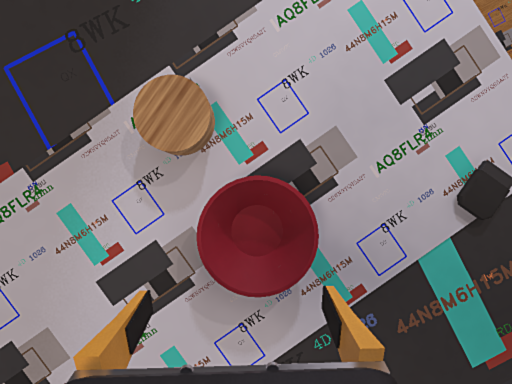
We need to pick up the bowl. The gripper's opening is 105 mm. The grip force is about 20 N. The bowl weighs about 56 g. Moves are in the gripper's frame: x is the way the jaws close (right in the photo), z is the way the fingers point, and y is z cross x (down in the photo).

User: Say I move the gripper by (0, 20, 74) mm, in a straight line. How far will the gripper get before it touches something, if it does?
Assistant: About 49 mm

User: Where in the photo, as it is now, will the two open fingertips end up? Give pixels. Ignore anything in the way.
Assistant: (184, 263) and (299, 260)

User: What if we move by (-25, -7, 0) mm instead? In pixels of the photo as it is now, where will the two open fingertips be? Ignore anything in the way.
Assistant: (108, 293) and (281, 288)

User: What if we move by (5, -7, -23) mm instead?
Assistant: (142, 320) and (343, 315)

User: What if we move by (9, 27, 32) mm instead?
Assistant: (183, 301) and (319, 297)

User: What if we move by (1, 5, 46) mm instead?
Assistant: (175, 266) and (307, 263)

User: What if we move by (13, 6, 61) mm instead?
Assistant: (195, 257) and (317, 254)

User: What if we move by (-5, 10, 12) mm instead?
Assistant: (152, 301) and (308, 297)

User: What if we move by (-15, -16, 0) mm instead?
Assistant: (123, 279) and (298, 275)

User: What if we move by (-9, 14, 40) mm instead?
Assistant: (160, 281) and (295, 278)
